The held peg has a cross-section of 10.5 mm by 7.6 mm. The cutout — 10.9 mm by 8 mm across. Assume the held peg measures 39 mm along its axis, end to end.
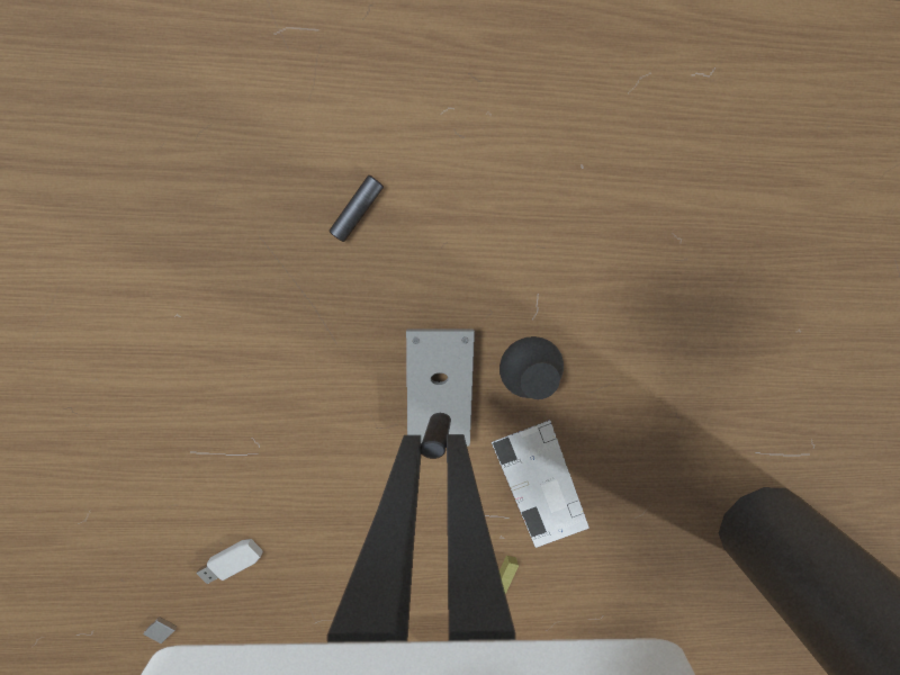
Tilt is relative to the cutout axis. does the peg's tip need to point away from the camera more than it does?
no
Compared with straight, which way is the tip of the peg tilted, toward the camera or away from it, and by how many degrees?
Away from the camera, 11°
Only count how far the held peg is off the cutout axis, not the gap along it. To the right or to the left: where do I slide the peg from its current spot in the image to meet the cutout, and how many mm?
To the right, 1.9 mm
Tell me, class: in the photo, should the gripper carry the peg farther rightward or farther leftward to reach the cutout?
It should carry it farther rightward.
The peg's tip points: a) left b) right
b
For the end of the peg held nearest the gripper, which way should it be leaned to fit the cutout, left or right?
right
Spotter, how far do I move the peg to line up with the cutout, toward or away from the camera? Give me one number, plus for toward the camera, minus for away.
-3.5 mm
